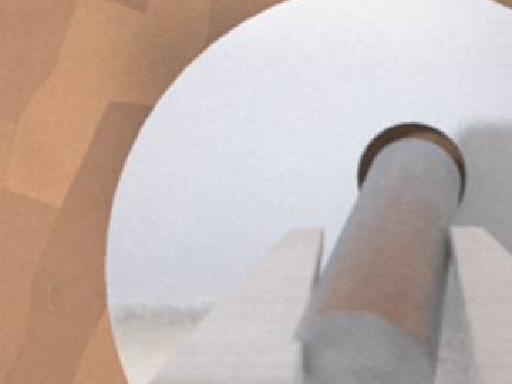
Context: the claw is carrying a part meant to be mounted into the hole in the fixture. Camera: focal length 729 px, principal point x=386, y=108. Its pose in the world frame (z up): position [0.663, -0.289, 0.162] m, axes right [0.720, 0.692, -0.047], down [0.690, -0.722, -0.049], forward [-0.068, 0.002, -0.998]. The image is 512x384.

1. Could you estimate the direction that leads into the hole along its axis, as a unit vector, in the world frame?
[0.00, 0.00, -1.00]
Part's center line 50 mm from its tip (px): x=368, y=340
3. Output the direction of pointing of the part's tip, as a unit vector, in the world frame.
[-0.15, 0.30, -0.94]
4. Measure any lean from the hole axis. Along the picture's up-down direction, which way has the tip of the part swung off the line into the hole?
Upward
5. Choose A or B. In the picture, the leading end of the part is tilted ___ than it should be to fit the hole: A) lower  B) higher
B
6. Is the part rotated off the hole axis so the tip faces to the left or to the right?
Right
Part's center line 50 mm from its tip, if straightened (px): x=410, y=205
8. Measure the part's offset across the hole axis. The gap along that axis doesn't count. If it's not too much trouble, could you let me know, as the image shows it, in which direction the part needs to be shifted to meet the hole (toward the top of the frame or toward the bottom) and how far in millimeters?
Toward the top of the frame, 0.6 mm
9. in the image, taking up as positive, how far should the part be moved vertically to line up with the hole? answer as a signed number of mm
+0.6 mm
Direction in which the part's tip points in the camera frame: [0.14, -0.28, 0.95]
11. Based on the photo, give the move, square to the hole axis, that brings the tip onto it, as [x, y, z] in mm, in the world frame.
[-0.9, 0.0, 0.0]
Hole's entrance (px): x=411, y=177
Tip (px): x=414, y=182
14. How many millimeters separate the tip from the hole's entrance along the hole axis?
Can't tell exactly when looking along the axis: probably 0 to 13 mm. A side view would help.
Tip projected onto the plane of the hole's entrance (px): x=414, y=180
